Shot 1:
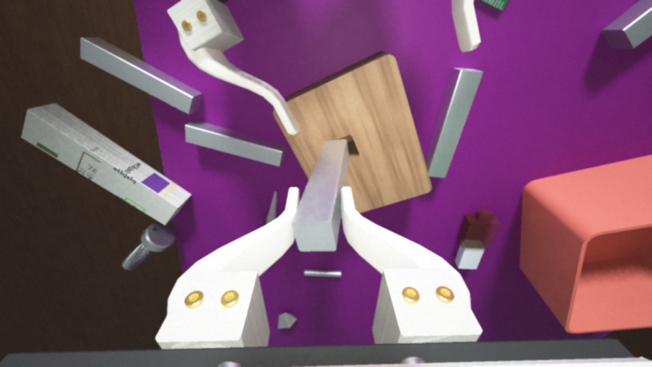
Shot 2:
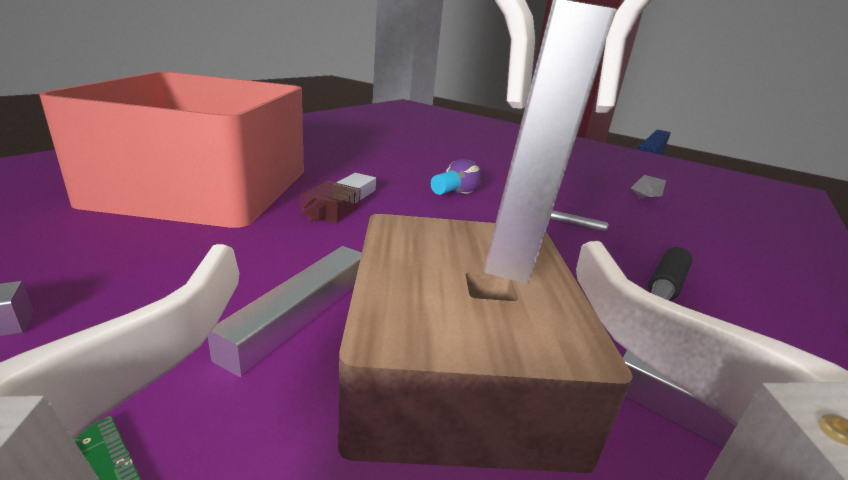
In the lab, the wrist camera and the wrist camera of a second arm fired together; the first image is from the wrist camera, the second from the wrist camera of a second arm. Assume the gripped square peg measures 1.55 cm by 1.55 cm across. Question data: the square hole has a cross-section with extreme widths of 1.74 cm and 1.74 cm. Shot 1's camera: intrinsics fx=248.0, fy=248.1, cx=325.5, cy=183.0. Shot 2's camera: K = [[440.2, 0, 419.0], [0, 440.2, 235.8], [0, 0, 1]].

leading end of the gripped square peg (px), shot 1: [336, 151]
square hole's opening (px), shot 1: [344, 149]
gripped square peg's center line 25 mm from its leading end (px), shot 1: [331, 169]
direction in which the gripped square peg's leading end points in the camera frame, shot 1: [0.14, -0.52, 0.84]
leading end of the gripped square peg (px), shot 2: [507, 267]
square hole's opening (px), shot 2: [490, 286]
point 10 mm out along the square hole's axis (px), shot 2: [495, 262]
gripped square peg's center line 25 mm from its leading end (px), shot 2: [526, 200]
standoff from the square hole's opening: 11.4 mm
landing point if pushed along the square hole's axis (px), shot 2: [501, 294]
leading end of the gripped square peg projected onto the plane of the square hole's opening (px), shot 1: [337, 144]

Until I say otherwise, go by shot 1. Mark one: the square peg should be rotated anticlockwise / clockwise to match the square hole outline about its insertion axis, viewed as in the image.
anticlockwise

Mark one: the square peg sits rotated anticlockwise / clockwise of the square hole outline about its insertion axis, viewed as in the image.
clockwise

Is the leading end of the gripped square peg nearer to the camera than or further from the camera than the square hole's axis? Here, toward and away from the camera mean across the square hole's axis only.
nearer

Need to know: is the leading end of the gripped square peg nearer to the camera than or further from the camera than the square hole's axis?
nearer

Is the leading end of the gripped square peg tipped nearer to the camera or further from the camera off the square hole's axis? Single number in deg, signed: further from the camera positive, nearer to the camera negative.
-1

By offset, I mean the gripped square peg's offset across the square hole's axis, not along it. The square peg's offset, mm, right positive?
-5.2 mm

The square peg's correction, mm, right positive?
5.2 mm

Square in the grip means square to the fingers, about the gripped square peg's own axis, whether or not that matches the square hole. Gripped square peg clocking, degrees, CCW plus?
+10°

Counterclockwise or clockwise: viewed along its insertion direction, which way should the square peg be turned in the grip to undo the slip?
It should be turned clockwise in the grip.
